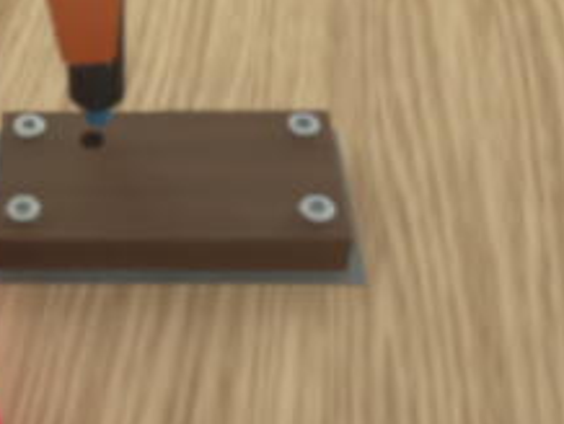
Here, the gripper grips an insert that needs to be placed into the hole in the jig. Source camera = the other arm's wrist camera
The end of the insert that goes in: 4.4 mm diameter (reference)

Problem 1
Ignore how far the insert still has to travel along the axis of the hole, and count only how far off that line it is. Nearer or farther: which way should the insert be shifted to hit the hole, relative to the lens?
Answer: Nearer
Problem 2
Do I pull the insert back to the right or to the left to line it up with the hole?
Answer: left
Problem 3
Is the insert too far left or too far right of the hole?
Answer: right
